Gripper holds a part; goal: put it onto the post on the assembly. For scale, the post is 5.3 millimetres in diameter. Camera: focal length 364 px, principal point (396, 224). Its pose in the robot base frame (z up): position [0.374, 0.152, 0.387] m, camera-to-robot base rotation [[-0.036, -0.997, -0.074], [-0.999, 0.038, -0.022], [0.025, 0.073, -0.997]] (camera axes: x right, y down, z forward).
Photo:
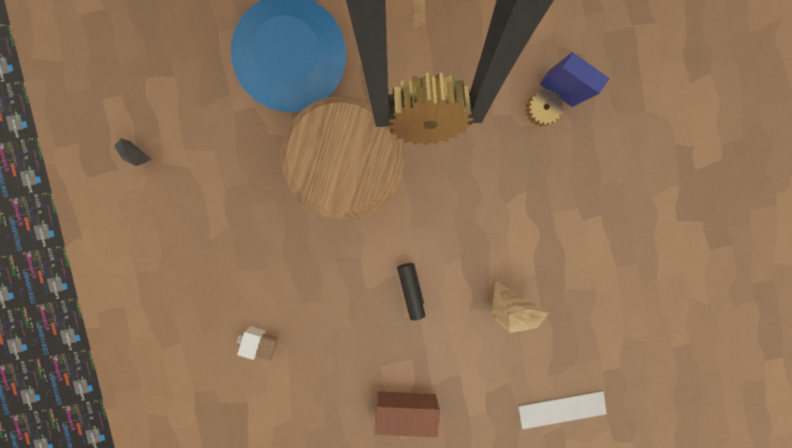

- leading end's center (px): (428, 100)
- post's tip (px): (419, 27)
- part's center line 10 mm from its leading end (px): (429, 121)
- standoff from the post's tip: 27 mm
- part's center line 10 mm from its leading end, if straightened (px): (429, 124)
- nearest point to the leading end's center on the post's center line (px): (421, 97)
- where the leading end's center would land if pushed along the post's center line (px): (426, 34)
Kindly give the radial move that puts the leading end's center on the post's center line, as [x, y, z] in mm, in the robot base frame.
[-0.1, 3.6, 6.2]
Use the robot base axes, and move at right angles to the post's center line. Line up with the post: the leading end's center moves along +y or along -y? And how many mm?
+y, 4 mm
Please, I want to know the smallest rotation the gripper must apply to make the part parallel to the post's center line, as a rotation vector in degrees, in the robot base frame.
[0, -21, 0]
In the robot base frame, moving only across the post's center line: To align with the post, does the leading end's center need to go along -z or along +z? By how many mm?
+z, 6 mm
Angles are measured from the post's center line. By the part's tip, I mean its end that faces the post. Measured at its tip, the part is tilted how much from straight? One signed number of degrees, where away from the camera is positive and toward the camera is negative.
+21.0°
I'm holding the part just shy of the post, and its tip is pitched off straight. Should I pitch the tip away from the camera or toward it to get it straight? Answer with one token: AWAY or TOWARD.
TOWARD
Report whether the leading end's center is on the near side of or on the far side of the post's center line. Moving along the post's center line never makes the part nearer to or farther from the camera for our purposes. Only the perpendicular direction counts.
far side
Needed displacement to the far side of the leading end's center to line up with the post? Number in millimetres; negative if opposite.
-7
